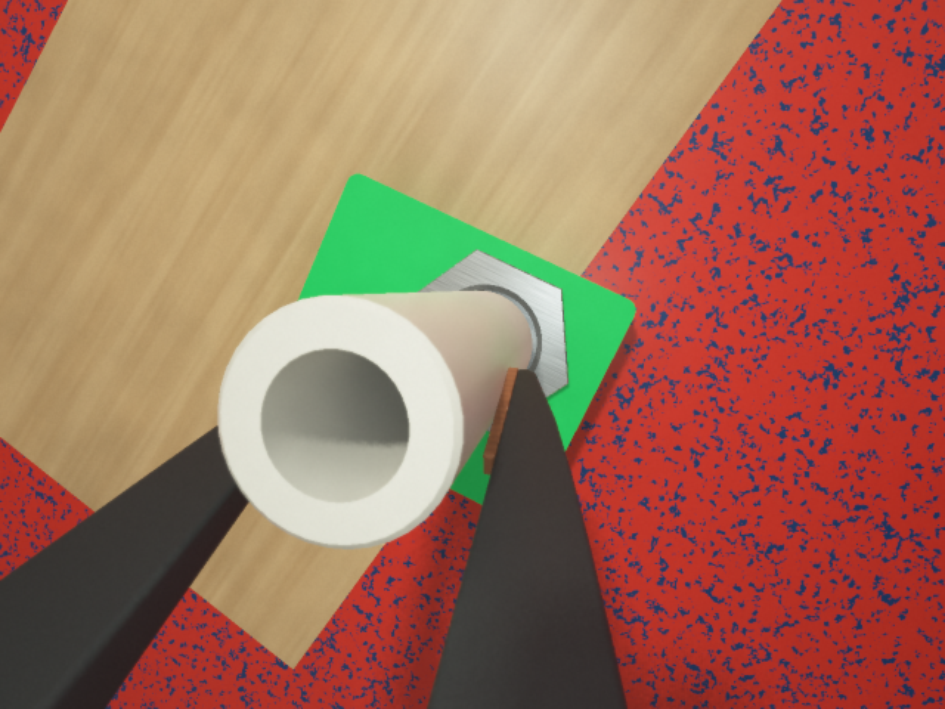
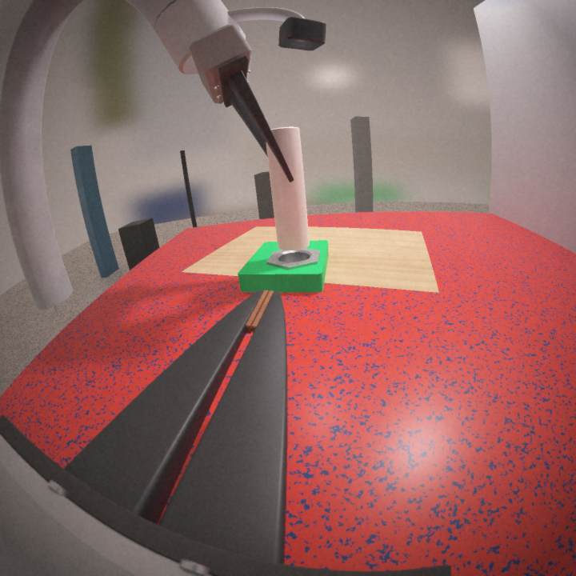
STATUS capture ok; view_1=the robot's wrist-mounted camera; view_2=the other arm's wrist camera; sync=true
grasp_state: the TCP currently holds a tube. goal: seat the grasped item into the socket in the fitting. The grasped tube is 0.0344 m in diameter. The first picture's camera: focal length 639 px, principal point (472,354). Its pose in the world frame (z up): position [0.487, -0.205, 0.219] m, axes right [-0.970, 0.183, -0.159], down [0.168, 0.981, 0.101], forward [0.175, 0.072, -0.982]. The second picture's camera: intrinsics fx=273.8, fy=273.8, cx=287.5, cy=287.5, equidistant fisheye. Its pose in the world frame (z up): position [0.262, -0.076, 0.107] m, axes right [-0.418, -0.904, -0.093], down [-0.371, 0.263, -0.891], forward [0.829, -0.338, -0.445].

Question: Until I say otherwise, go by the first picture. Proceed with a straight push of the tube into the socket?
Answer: Yes. It's lined up and straight, so slide it straight in.
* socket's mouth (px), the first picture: (484,342)
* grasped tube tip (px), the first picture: (478,344)
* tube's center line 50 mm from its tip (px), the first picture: (447,361)
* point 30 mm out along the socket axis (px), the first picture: (469,350)
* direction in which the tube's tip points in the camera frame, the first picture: [0.16, -0.10, 0.98]
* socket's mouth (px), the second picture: (294,255)
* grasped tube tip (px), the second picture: (293,245)
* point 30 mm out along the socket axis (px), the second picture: (291,229)
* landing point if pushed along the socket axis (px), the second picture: (294,255)
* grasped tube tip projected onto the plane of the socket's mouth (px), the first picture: (484,341)
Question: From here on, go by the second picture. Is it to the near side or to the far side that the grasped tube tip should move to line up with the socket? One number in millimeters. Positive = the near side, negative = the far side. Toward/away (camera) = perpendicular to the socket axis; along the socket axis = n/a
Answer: 0
